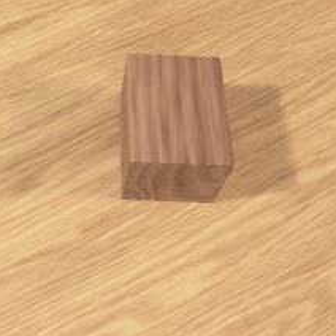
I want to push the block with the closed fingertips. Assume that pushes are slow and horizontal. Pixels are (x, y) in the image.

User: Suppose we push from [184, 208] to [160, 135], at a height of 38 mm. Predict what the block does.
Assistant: It slides, and turns clockwise by about 15° (seen from above).
